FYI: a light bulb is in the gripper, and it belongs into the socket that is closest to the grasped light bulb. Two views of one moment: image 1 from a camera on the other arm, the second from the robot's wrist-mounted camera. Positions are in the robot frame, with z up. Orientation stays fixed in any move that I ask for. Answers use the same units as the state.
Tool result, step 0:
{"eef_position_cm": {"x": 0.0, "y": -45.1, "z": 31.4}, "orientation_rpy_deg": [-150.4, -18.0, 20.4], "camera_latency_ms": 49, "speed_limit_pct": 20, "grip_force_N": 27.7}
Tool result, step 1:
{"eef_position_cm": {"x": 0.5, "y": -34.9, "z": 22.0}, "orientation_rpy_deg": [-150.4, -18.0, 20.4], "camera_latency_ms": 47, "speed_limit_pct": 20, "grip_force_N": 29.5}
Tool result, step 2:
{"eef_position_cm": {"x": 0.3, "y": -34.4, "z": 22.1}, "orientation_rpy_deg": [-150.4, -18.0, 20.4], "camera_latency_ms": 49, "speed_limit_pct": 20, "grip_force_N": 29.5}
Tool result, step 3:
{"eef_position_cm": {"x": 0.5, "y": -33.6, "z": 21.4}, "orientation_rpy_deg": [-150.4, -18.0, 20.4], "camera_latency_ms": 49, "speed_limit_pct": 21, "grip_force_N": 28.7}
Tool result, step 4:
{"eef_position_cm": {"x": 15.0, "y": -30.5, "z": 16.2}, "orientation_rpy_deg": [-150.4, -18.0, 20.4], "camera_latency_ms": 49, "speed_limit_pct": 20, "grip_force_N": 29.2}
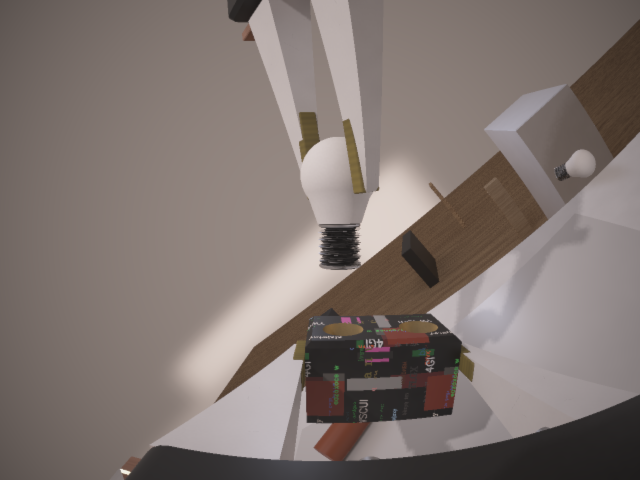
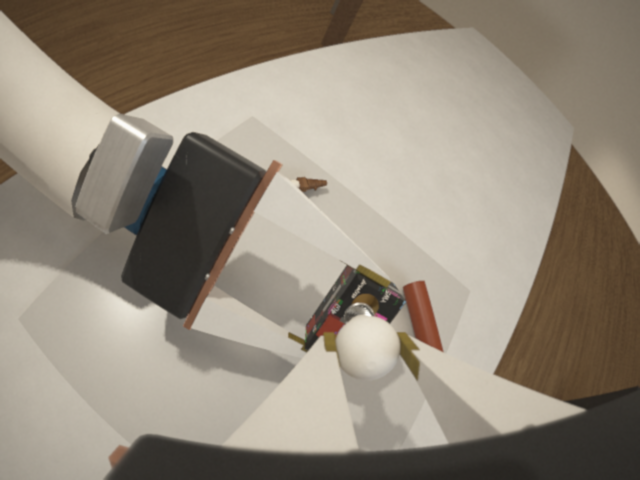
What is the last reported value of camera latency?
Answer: 49 ms
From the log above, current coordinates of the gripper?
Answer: {"x": 15.0, "y": -30.5, "z": 16.2}
